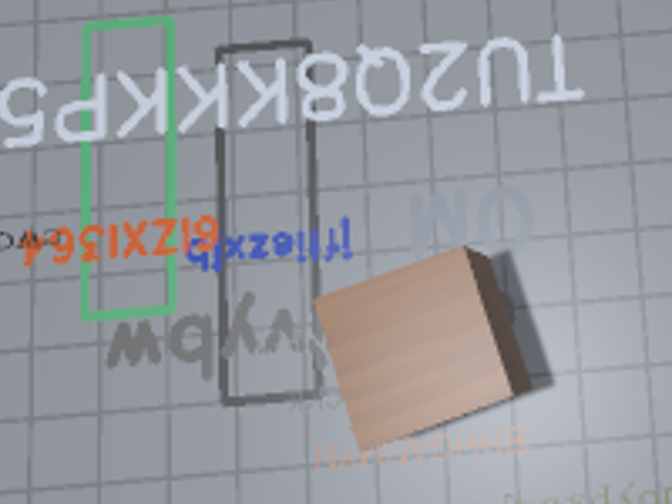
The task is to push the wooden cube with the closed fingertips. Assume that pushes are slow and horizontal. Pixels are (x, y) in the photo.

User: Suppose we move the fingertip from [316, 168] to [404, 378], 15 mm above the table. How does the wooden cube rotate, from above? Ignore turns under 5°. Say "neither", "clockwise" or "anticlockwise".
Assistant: anticlockwise
